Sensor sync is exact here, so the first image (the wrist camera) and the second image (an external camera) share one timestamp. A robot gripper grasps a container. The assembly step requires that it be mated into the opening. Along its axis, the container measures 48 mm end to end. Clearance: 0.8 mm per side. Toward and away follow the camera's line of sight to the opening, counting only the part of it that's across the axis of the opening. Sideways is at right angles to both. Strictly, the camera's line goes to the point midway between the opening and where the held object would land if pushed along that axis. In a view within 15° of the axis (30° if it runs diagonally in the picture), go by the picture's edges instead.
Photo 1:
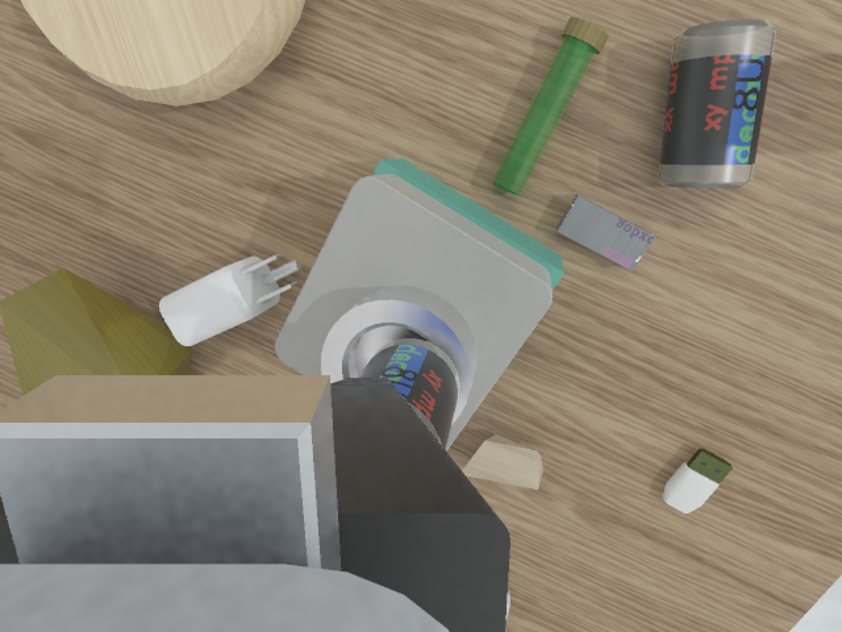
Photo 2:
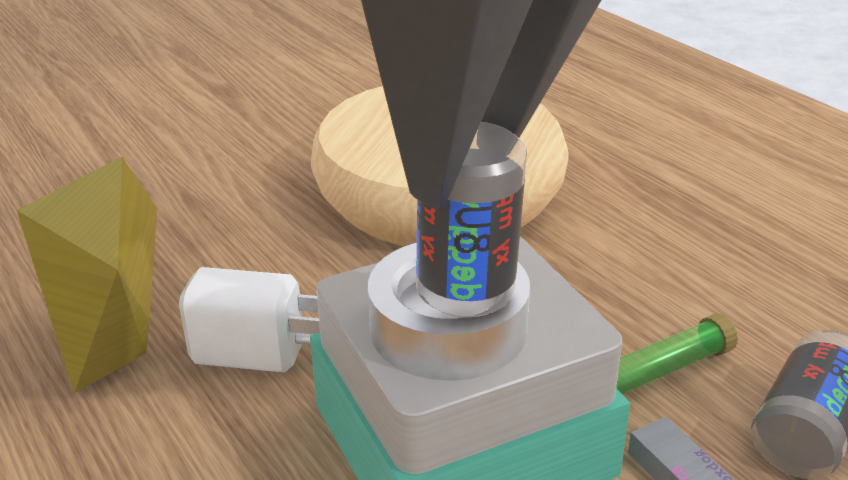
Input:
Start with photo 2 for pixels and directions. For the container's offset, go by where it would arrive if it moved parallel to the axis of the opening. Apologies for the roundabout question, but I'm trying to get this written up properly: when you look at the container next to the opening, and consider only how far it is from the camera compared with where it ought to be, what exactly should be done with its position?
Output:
Move it farther from the camera
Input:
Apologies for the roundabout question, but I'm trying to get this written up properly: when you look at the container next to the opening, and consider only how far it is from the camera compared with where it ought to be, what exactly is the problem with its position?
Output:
It's too close to the camera
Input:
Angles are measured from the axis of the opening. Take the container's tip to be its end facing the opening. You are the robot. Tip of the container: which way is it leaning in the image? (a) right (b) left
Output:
b
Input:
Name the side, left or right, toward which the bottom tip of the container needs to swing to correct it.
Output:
right
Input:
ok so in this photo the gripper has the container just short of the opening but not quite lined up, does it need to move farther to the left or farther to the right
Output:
farther to the left
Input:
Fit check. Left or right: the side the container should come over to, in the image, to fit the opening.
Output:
Left
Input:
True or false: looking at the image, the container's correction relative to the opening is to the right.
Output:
False
